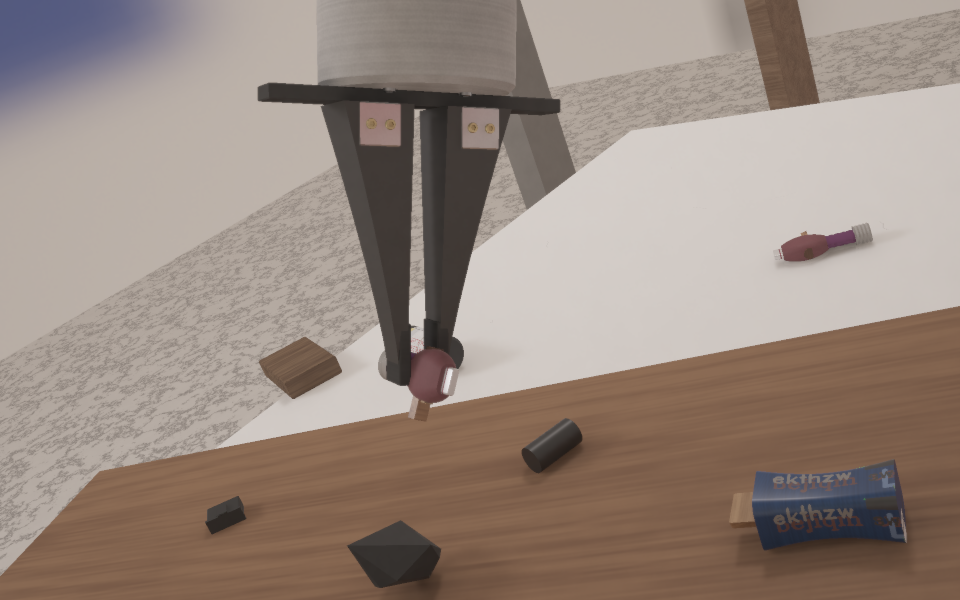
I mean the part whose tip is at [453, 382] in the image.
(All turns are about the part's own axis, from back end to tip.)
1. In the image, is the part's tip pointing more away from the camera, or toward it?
Toward
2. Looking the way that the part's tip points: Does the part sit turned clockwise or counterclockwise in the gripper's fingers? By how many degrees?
Counterclockwise, 16°
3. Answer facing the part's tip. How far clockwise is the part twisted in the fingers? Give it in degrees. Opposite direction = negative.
16
